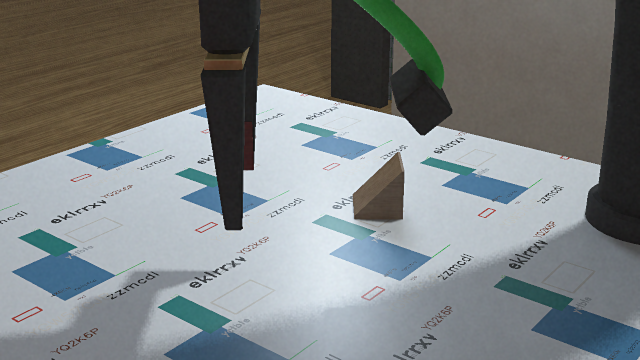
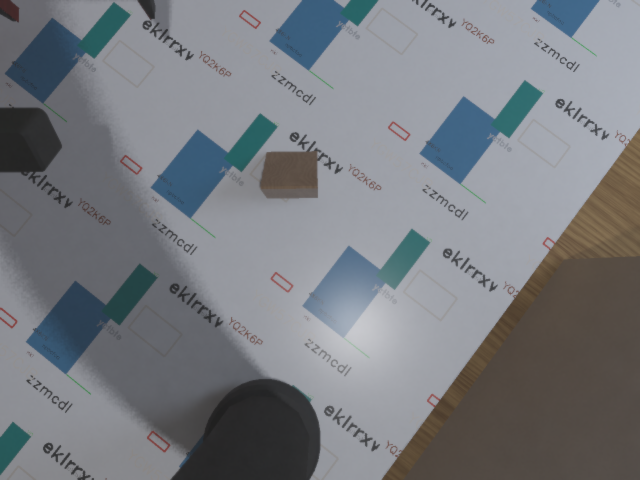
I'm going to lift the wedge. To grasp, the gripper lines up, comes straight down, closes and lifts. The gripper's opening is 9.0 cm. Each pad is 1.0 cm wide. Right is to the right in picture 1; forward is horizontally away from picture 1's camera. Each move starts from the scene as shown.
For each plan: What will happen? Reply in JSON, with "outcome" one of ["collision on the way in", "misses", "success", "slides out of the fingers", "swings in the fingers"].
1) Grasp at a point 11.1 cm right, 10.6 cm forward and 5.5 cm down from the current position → {"outcome": "collision on the way in"}
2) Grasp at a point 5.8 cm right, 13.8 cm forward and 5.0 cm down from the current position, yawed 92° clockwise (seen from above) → {"outcome": "collision on the way in"}
